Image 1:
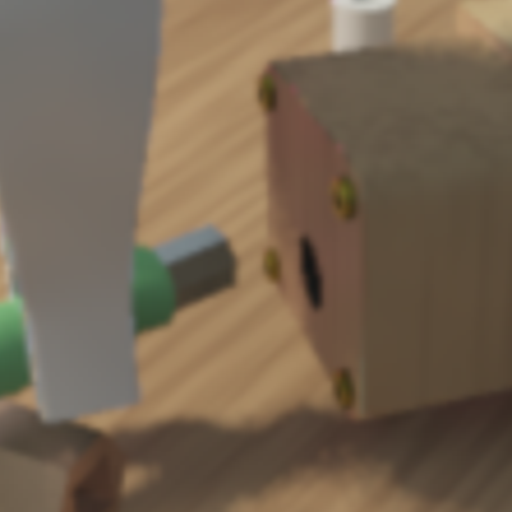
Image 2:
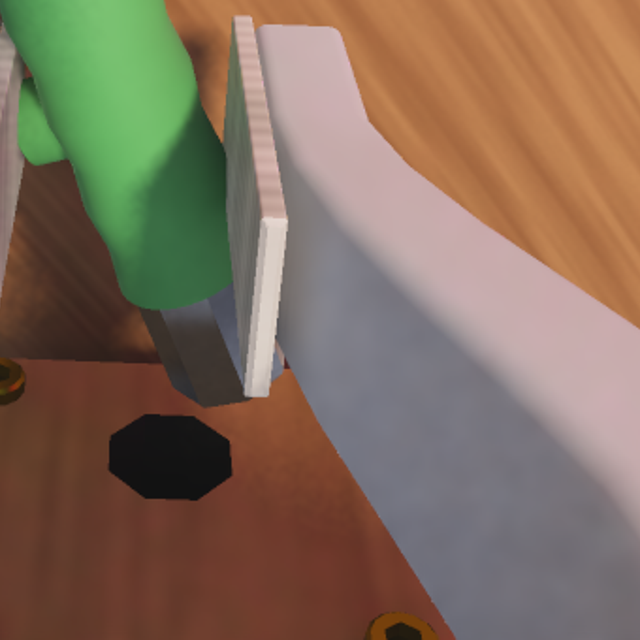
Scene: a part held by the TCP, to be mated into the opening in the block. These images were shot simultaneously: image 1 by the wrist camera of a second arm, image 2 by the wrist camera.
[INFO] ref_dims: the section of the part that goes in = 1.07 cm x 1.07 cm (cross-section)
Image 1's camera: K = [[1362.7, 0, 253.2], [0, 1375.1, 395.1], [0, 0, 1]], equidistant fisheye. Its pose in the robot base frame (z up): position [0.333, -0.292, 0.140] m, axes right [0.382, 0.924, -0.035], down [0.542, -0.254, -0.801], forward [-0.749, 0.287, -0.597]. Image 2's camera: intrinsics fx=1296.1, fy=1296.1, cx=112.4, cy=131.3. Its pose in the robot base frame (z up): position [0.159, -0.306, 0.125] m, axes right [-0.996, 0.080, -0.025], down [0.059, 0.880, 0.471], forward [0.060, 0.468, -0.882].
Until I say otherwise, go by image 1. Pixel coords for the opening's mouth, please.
(310, 273)
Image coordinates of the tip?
(218, 257)
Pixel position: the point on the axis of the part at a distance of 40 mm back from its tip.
(0, 351)
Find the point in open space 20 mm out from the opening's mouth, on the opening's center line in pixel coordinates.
(189, 295)
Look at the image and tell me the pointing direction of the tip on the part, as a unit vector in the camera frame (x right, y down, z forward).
[0.79, -0.39, 0.48]
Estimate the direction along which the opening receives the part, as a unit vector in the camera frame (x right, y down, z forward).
[0.96, -0.19, 0.20]
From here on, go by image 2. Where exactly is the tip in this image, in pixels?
(231, 367)
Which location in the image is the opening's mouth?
(170, 455)
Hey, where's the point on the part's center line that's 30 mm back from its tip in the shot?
(122, 98)
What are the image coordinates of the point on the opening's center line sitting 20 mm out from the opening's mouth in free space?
(180, 292)
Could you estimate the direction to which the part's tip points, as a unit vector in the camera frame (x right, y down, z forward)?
[0.35, 0.83, 0.44]
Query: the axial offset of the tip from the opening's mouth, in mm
13.7 mm
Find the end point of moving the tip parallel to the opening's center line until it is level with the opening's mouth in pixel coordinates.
(221, 477)
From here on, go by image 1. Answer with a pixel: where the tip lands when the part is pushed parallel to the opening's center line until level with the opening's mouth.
(300, 242)
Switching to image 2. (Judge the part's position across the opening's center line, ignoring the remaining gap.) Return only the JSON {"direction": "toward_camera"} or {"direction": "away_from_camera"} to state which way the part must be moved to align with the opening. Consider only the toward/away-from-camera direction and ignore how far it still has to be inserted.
{"direction": "away_from_camera"}
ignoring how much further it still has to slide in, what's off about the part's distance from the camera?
it's too close
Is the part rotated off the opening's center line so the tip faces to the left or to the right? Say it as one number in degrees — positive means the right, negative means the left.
+21.8
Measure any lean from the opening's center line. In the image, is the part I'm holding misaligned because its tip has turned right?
Yes
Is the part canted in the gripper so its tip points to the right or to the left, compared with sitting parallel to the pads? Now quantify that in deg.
Right, 21.9 degrees
